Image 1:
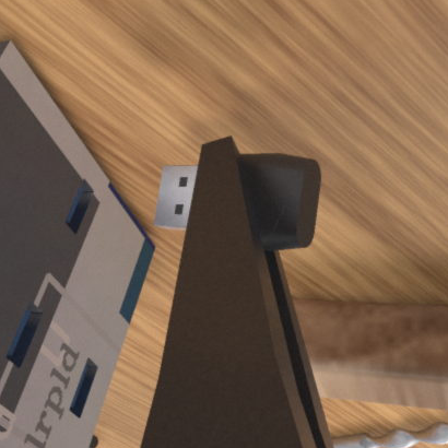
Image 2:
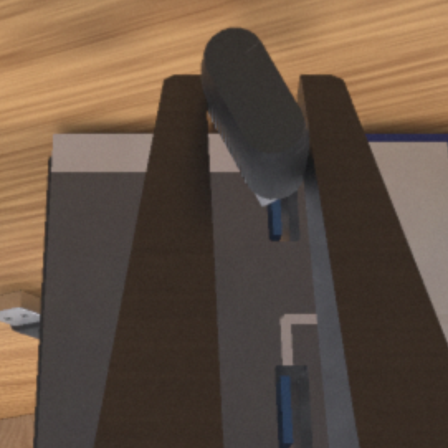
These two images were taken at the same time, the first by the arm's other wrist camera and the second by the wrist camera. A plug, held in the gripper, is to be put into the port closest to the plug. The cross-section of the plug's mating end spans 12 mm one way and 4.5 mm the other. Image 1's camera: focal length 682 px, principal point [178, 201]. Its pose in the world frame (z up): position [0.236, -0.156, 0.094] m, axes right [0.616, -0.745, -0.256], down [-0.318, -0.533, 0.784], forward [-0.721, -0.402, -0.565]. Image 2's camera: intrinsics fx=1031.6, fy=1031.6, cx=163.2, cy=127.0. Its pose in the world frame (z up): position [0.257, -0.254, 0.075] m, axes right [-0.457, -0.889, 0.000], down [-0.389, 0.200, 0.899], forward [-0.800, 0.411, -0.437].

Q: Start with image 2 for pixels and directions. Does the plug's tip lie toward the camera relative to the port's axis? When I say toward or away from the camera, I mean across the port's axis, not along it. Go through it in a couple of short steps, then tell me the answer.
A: Image 2: leading end at [255, 161], port at [282, 204]
Image 1: leading end at [164, 197], port at [80, 206]
Let g be the gap along the axis, d the offset away from image 2's camera, and s the offset to the right in image 2
s ≈ -5.2 mm
In image 2 it looks 4.6 mm out along the axis: 0.38 g + 0.92 d + 0.04 s = 4.6
In image 1 it looks 16.4 mm out along the axis: 0.82 g + 0.47 d + 0.34 s = 16.4
Solving: g = 25.1 mm, d = -5.1 mm
Final answer: yes
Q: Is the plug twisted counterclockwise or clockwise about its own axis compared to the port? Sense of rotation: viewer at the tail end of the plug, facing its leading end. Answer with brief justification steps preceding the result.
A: Across its leading end, its midline runs from [241, 168] to [270, 153]
Matched to the port, that would run from [239, 161] to [272, 160]
So it's rolled about 26° counterclockwise
Final answer: counterclockwise
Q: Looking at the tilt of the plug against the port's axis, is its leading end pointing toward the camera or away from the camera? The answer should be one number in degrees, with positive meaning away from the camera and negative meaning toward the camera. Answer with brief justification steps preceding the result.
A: If it were straight, the plug would be seen about 25° from end-on
It's seen about 14° from end-on
Its tail end leans 25 - 14 = 11° toward the camera, so its leading end points away from the camera
Final answer: 11
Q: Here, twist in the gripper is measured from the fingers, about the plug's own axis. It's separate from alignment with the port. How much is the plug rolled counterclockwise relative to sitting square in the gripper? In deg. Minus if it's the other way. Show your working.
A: Across its leading end, its midline runs from [241, 168] to [270, 153]
Square in the fingers, that would run from [239, 161] to [272, 160]
So it's rolled about 27° counterclockwise
Final answer: 27
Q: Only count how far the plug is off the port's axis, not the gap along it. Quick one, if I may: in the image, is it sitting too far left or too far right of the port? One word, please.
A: left
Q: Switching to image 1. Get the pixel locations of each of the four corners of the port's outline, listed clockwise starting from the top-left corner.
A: [84, 177], [94, 191], [75, 235], [64, 222]
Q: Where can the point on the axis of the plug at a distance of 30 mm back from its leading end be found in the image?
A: [303, 202]
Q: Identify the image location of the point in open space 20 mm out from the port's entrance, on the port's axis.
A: [159, 202]
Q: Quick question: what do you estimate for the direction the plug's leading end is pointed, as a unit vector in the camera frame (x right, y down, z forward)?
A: [-0.79, -0.04, 0.61]
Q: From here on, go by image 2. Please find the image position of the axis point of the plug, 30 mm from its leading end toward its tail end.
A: [253, 92]
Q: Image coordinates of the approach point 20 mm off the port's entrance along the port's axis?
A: [297, 151]
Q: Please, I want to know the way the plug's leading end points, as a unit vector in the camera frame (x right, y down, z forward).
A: [0.09, 0.28, 0.96]
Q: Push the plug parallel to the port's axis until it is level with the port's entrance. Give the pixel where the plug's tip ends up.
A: [242, 227]
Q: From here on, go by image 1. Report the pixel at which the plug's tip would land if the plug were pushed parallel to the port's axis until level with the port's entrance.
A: [59, 202]
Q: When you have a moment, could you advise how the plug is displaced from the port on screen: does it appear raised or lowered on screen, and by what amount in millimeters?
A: Raised, 1.1 mm
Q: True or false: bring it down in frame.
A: True
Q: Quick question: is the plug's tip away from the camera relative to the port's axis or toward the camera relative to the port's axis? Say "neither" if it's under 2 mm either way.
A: toward
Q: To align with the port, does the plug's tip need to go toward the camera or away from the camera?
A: away
